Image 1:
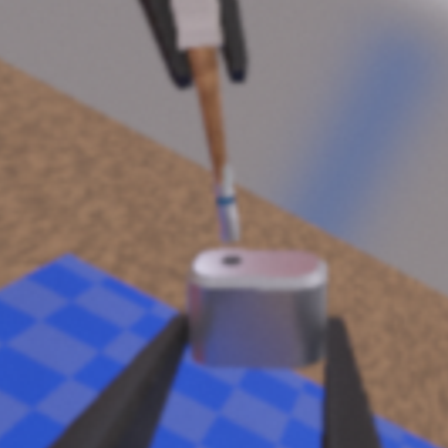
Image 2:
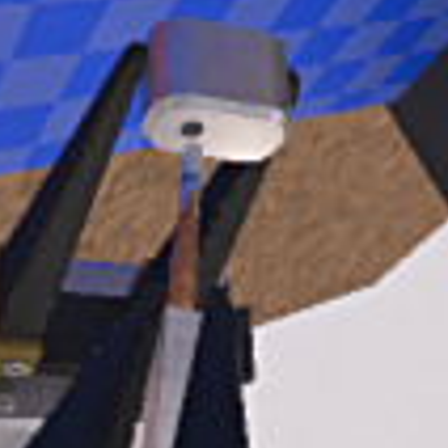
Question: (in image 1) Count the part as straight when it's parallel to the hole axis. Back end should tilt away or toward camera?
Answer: toward
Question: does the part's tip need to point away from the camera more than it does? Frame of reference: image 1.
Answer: yes
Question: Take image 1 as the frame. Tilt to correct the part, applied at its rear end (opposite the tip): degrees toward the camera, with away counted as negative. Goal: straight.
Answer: 7°
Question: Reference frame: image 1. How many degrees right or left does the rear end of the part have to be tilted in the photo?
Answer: 7° right.
